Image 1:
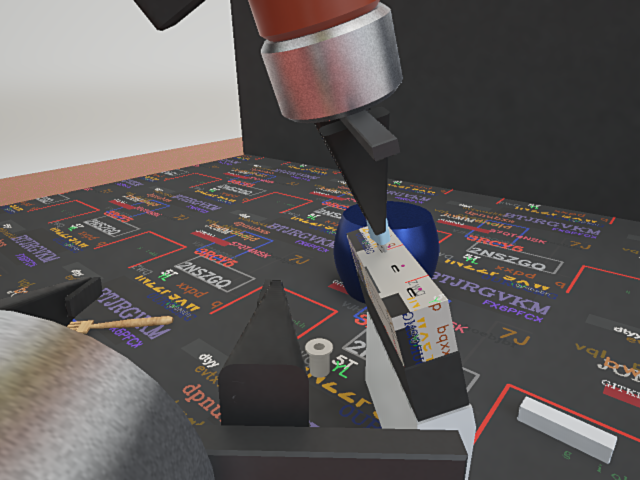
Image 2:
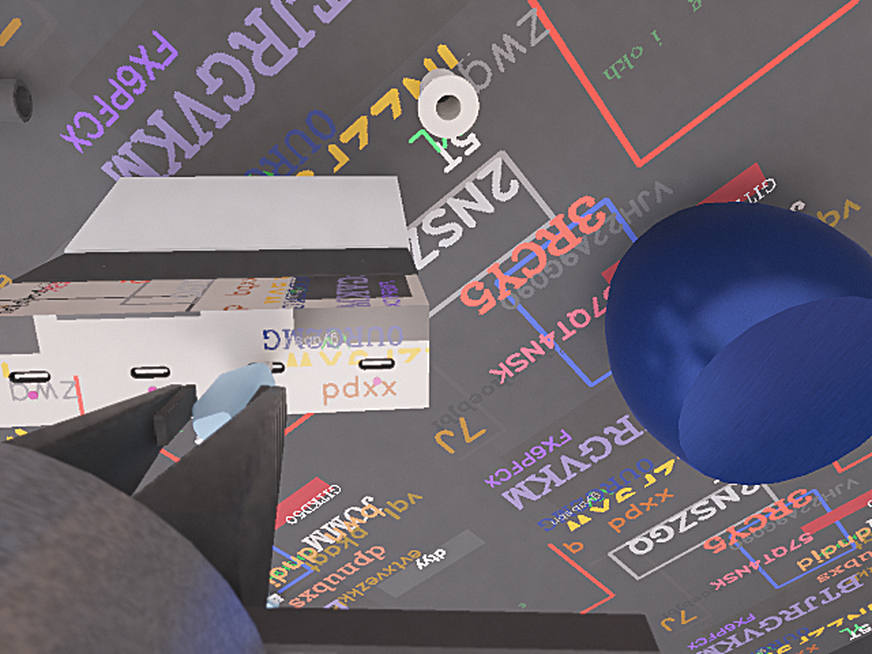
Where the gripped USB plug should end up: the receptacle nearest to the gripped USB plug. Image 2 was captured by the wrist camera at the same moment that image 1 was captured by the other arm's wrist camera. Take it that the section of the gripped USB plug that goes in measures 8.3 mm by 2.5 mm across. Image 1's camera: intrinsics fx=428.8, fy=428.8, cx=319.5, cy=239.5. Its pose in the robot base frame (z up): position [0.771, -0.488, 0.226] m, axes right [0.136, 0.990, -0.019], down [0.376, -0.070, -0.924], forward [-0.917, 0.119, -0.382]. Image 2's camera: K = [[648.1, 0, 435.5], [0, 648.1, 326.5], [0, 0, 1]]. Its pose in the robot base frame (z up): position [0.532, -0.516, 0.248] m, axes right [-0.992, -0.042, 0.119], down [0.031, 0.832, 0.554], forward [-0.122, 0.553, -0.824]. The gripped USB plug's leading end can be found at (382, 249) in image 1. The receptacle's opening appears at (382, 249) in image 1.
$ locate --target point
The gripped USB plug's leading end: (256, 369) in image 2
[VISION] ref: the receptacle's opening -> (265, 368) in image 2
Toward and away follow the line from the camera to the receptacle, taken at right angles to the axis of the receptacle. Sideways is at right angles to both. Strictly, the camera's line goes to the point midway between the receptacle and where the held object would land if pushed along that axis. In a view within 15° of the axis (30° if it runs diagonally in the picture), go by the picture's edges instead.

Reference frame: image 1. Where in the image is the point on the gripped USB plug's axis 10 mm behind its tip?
(379, 234)
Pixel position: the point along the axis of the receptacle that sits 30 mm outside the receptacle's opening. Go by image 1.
(370, 201)
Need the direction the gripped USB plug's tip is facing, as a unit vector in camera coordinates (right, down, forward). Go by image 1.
[0.24, 0.81, 0.54]
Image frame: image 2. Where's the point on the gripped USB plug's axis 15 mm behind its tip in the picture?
(234, 398)
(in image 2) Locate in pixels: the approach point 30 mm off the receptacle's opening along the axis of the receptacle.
(246, 429)
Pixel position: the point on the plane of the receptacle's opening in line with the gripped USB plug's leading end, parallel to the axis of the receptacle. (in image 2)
(257, 367)
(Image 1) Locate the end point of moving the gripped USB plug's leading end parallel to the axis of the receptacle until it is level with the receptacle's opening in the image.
(382, 250)
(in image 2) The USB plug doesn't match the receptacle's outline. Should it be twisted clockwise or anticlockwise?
clockwise
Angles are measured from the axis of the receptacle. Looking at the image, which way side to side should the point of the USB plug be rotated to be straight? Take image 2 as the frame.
Left
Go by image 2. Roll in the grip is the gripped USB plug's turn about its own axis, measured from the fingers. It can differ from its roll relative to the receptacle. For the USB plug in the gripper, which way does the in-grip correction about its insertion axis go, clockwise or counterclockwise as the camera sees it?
clockwise
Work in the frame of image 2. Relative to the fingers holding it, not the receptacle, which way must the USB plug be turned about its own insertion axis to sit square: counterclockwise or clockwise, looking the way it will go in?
Clockwise
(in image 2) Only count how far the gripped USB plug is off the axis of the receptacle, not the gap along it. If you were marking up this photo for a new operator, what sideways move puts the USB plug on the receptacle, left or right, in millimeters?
Right, 1.9 mm
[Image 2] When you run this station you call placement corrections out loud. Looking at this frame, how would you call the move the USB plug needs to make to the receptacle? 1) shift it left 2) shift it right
2
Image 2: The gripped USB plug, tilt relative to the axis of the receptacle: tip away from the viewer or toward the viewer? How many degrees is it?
4 degrees toward
